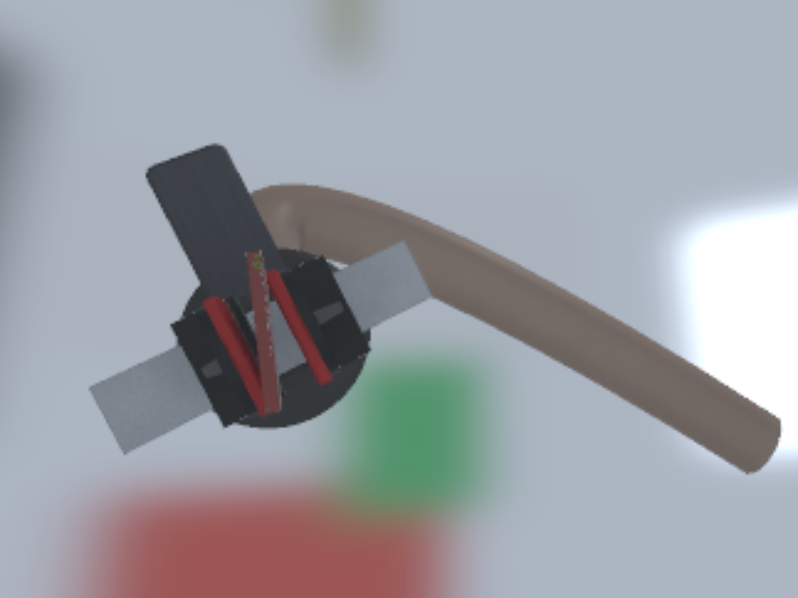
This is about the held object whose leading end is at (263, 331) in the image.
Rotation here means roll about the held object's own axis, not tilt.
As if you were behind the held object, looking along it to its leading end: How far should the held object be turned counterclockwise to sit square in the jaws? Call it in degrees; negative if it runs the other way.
-19
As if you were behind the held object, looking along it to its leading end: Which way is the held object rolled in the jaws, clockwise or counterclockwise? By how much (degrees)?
counterclockwise, 19°
